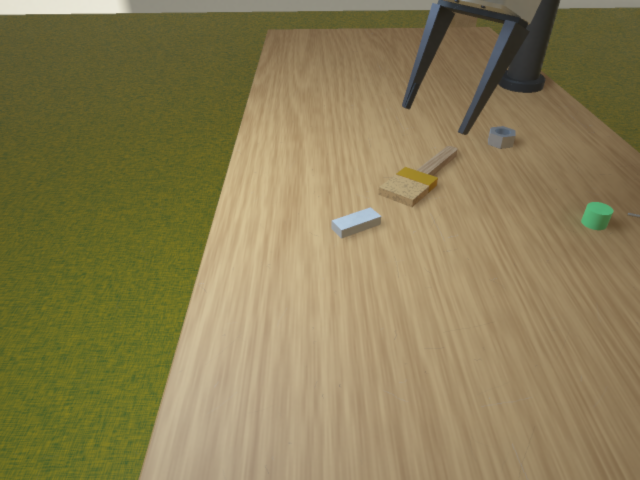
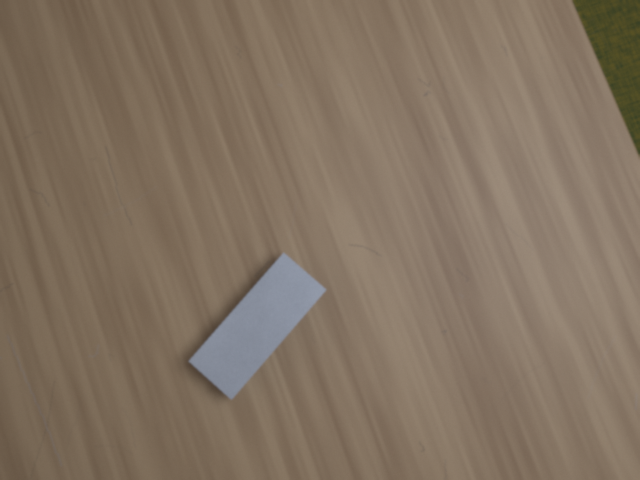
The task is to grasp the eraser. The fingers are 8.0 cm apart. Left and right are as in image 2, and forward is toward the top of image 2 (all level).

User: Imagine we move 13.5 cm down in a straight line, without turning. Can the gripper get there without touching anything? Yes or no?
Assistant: No
